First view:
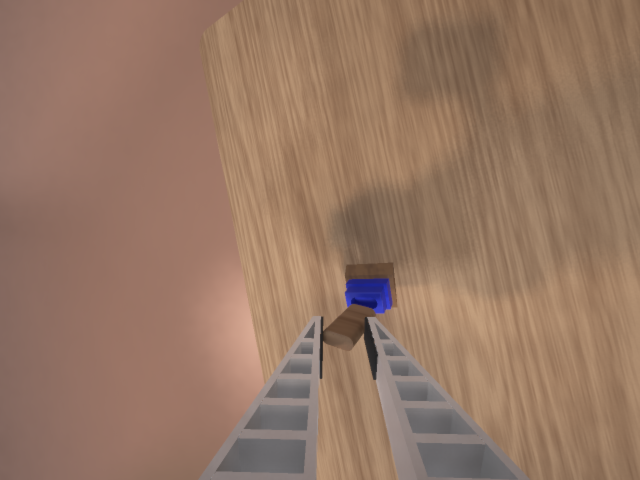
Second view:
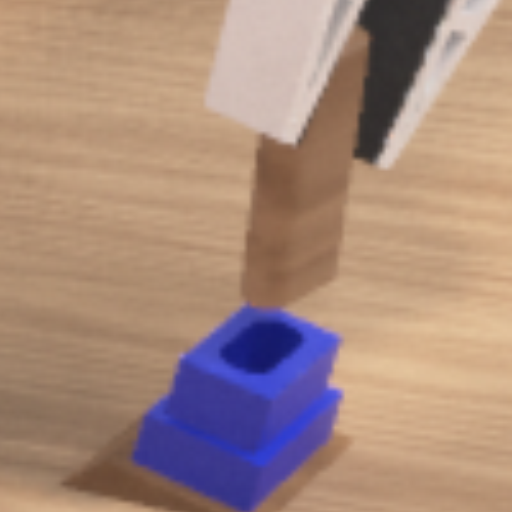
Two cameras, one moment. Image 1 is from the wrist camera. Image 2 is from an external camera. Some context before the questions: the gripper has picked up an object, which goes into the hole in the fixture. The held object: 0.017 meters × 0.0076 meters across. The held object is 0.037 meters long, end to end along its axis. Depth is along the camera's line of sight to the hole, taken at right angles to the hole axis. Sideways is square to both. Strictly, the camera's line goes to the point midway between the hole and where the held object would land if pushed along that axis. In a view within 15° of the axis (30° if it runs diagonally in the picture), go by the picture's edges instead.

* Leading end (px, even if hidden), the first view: [362, 311]
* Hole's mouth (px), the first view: [363, 303]
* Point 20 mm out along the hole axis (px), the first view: [354, 320]
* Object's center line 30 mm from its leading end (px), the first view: [342, 334]
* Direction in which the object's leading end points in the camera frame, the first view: [0.47, -0.16, 0.87]
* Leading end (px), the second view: [287, 287]
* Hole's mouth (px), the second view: [262, 346]
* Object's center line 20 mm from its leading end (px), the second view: [305, 157]
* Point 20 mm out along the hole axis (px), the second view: [299, 221]
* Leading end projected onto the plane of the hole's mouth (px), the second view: [270, 344]
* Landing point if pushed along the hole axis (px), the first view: [366, 304]
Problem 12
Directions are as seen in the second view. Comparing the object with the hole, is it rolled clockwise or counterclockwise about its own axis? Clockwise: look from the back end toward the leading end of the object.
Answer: Clockwise
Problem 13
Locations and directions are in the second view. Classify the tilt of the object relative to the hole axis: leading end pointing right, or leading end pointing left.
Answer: Right
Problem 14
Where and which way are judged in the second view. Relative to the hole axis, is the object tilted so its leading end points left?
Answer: No
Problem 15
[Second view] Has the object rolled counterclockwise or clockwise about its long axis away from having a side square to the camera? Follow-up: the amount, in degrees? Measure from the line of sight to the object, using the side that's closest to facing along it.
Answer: Clockwise, 33 deg
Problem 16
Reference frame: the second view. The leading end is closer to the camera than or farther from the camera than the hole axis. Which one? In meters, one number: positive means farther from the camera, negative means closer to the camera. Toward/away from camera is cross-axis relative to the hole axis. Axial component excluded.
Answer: 0.0013
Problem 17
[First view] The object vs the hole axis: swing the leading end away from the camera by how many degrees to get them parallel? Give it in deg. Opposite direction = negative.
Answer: -4
